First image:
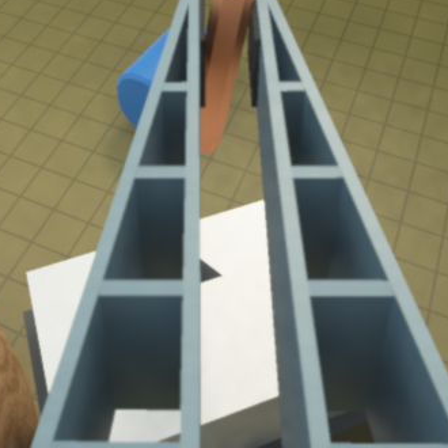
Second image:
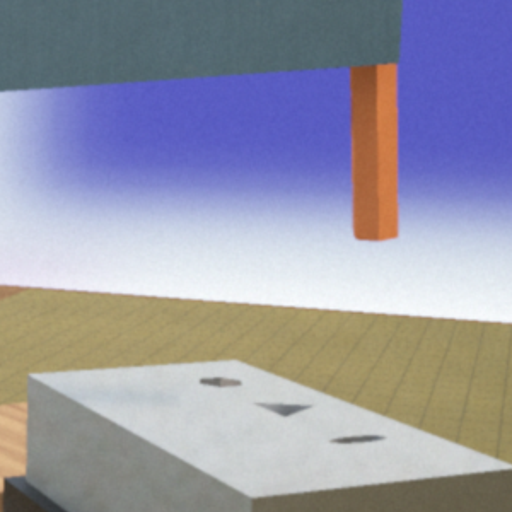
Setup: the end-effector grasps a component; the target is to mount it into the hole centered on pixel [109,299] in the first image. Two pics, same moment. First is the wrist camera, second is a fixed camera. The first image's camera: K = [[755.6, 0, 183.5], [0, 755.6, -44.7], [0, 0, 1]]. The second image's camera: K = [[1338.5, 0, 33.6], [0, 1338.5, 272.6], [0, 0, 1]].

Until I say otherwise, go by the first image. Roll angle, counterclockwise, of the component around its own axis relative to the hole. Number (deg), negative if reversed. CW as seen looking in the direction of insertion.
2
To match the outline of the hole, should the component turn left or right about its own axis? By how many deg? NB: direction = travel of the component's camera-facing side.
left, 2°
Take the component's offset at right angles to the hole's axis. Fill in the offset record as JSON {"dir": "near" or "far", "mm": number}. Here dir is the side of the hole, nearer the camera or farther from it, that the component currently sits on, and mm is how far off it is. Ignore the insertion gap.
{"dir": "far", "mm": 19}
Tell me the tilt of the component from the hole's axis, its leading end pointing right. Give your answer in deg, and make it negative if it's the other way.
-7
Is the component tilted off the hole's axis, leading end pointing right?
no
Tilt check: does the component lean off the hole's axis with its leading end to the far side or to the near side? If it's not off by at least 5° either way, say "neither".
far side
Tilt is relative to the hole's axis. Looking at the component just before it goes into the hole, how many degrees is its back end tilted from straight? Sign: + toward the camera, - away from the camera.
+7°
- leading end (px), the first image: (203, 140)
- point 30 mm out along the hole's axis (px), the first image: (98, 219)
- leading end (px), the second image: (375, 235)
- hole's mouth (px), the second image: (220, 382)
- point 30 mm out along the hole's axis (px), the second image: (226, 222)
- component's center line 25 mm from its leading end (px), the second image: (373, 88)
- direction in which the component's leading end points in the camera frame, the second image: [0.08, 0.96, 0.27]
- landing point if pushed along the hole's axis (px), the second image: (365, 411)
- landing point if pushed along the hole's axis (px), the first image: (204, 221)
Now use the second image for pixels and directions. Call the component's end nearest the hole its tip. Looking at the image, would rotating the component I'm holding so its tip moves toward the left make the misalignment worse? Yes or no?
No
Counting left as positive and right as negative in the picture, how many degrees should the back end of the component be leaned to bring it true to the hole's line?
-4°
